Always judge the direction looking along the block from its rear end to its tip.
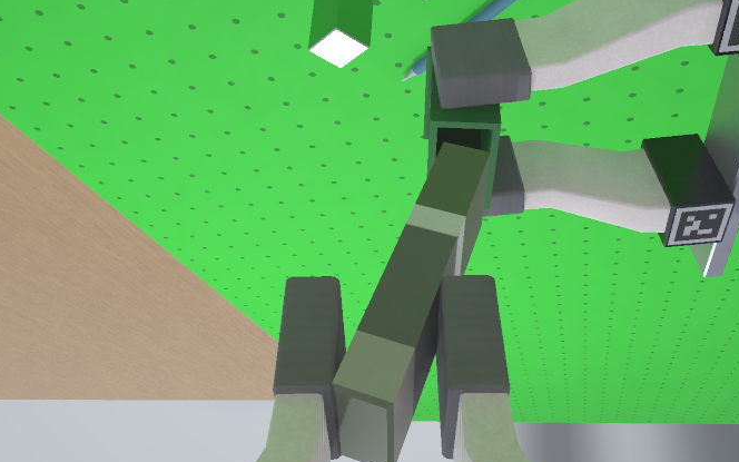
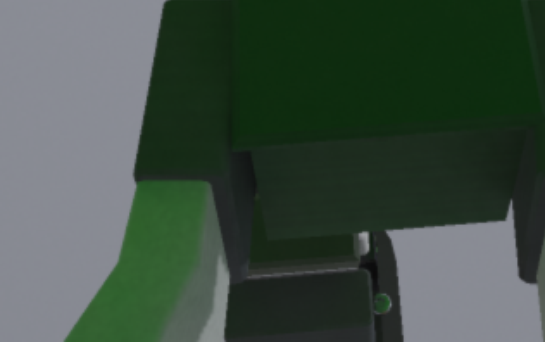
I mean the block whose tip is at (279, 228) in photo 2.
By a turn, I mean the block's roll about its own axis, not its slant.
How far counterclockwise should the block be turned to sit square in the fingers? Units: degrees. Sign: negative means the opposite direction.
0.2
